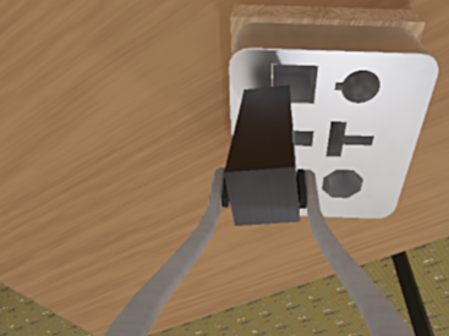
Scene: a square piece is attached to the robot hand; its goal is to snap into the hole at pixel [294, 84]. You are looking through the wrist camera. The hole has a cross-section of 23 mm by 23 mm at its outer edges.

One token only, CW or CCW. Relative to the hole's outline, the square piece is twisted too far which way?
CCW

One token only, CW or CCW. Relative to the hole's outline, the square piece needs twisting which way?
CW

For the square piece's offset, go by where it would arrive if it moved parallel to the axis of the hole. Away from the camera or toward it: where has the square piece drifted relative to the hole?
Away from it

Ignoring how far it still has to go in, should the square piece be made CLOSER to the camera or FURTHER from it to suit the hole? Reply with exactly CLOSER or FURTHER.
CLOSER

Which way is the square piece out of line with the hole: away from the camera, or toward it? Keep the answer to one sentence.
It is out of line away from the camera.

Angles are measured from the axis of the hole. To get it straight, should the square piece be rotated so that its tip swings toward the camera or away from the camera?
Toward the camera

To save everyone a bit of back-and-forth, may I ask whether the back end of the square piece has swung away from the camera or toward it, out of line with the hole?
Toward

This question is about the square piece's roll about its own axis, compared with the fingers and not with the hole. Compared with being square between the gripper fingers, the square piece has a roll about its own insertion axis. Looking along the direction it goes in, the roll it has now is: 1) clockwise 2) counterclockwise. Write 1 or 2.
2

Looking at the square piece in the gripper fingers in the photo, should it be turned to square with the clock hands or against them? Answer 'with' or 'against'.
with

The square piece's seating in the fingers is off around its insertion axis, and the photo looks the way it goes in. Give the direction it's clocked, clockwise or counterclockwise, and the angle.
counterclockwise, 8.0°

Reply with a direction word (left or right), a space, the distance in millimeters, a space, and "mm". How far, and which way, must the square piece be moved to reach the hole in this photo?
right 13 mm

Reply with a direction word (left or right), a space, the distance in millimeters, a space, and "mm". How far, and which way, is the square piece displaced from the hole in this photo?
left 13 mm
